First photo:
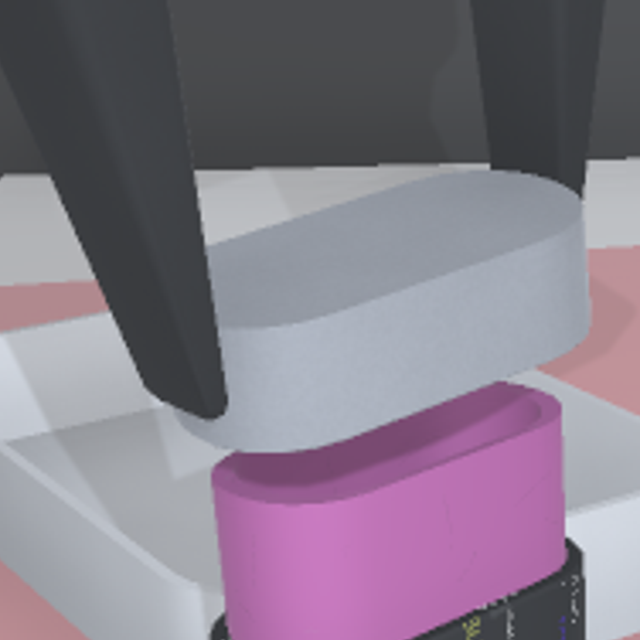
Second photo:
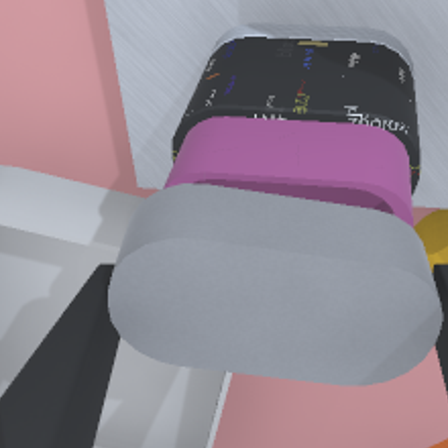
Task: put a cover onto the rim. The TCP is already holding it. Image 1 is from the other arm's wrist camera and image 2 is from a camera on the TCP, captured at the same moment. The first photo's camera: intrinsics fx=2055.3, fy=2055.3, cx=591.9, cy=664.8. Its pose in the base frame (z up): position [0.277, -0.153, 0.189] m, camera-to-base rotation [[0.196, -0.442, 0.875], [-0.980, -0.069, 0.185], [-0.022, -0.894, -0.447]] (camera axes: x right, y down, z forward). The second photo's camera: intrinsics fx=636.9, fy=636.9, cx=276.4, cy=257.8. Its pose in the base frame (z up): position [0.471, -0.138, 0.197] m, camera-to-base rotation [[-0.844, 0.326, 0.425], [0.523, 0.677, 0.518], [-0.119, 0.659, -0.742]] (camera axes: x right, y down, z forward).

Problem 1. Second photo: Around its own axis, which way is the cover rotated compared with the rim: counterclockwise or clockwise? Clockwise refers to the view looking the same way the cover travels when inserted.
Clockwise

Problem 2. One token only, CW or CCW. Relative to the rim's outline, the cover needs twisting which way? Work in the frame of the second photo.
CCW

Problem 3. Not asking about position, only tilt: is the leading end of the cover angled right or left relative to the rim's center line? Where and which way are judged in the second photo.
Left

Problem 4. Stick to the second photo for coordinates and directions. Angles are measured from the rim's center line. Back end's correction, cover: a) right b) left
b

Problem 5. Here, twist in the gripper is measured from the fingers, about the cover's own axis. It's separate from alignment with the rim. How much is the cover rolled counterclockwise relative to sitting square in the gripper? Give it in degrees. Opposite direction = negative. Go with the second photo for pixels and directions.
-10

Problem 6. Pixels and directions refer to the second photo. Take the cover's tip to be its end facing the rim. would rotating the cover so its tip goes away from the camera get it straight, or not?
no

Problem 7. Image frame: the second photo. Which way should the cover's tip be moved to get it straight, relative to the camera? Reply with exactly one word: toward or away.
toward
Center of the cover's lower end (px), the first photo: (387, 363)
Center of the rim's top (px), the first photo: (392, 438)
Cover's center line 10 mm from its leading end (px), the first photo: (378, 292)
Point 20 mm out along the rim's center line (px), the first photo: (382, 290)
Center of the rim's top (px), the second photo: (283, 227)
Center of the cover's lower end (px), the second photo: (276, 260)
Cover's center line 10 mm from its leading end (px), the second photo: (276, 294)
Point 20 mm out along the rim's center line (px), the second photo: (270, 295)
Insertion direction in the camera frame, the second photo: [0.12, -0.66, 0.74]
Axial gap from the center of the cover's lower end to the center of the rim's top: 10.3 mm
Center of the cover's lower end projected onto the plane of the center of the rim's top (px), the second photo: (282, 227)
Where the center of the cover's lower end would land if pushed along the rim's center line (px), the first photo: (393, 437)
